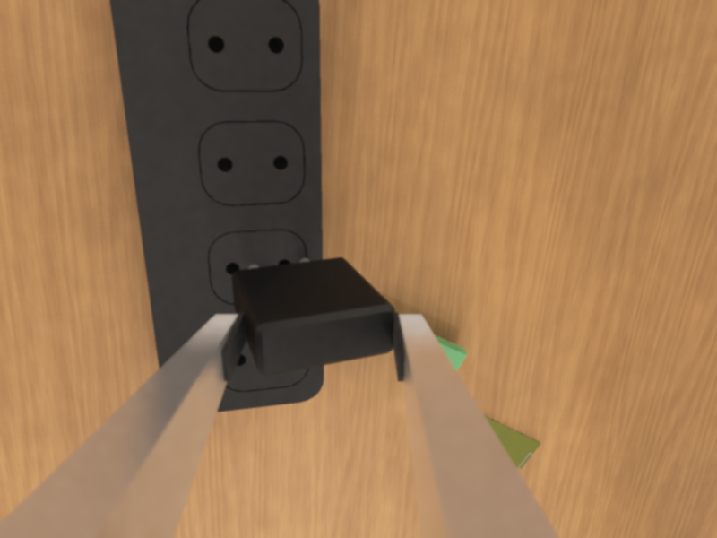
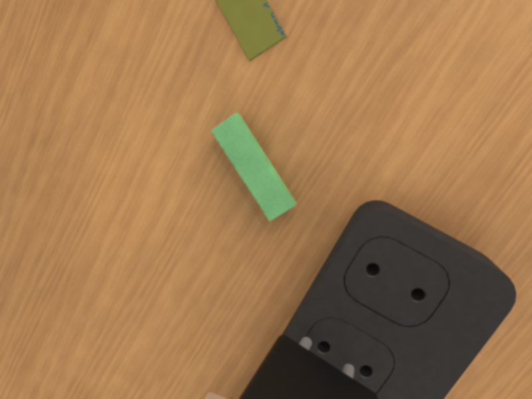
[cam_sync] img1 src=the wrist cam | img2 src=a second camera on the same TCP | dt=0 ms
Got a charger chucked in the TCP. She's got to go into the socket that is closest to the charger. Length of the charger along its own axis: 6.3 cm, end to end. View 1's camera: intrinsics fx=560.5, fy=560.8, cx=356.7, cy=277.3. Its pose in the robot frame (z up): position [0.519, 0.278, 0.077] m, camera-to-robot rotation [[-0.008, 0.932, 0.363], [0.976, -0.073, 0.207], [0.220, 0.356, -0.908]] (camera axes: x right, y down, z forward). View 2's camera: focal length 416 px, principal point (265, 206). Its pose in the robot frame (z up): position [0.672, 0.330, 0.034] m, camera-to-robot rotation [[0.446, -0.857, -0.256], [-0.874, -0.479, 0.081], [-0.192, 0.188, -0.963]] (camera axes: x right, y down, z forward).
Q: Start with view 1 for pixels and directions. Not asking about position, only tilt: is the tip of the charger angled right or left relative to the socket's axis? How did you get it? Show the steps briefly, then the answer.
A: Tip at (279, 266)
50 mm back along its center line: (317, 322)
If it were straight, that would be at (295, 325)
The difference has a component of 21.7 px right
At about 3.47 px/mm, that's 21.7 / 3.47 = 6.3 mm
Its back end leans asin(6.3 / 50) = 7° that way, so its tip points left
Final answer: Left
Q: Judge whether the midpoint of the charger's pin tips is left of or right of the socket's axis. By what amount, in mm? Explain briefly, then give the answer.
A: Tip at (279, 266), socket at (259, 267)
Gap along the axis ≈ 2.3 mm
Pushed straight in, it lands at (278, 264)
Its miss has a component of 19.9 px right
Scale that way ≈ 2.72 px/mm
Offset = 19.9 / 2.72 = 7.3 mm
Final answer: 7.3 mm right
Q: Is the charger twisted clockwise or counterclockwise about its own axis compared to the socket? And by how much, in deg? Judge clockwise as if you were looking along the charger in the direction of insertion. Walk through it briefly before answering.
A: Across its tip, its midline runs from (247, 270) to (309, 262)
Matched to the socket, that would run from (247, 269) to (309, 263)
So it's rolled about 1° counterclockwise
Final answer: 1° counterclockwise
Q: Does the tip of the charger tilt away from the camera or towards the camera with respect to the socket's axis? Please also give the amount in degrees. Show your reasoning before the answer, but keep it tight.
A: Tip at (279, 266)
50 mm back along its center line: (317, 322)
If it were straight, that would be at (295, 325)
The difference has a component of 3.1 px away from the camera
At about 3.09 px/mm, that's 3.1 / 3.09 = 1.0 mm
Its back end leans asin(1.0 / 50) = 1° that way, so its tip points towards the camera
Final answer: 1° towards
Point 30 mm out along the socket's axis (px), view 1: (264, 299)
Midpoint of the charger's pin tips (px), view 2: (327, 354)
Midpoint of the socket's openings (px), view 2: (344, 359)
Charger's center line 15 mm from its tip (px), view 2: (320, 374)
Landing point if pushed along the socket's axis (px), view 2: (327, 351)
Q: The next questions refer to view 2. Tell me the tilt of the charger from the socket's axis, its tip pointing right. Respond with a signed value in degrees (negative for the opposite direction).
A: +7
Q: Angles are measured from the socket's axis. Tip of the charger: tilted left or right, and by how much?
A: Right by 7°
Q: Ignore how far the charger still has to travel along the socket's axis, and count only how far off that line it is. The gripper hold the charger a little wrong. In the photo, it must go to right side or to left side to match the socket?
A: Right side
